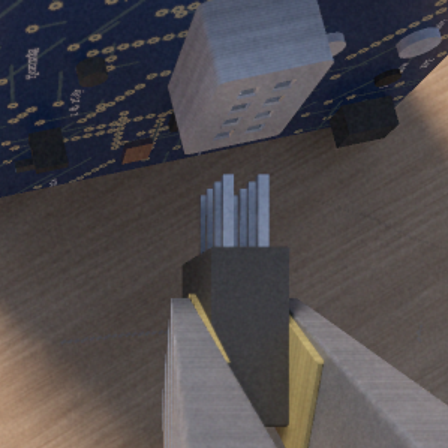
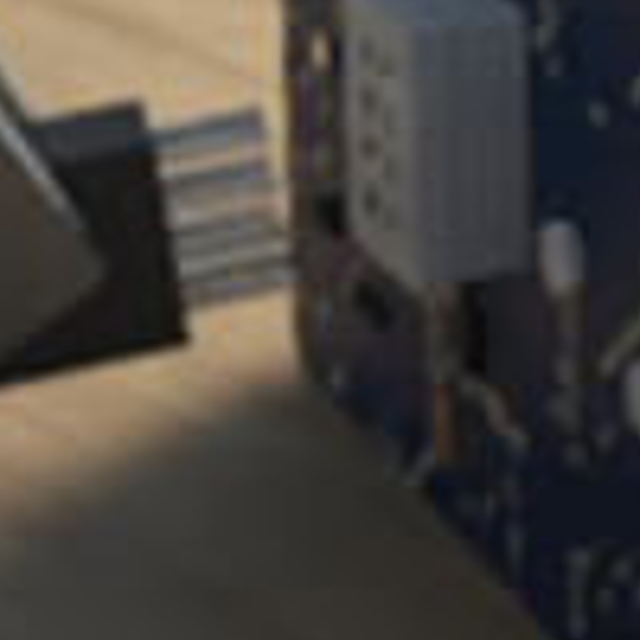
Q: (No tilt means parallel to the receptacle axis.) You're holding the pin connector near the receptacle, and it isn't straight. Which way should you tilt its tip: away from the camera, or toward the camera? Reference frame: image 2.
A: away
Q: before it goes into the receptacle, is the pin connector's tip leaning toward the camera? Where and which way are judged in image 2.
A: yes
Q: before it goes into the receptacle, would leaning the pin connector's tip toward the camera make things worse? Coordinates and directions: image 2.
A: yes
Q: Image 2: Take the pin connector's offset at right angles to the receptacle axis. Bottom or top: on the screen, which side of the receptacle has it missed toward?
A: bottom
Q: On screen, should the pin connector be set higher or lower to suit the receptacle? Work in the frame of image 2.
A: higher
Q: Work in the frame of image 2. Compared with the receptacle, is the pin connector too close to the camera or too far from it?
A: Too far
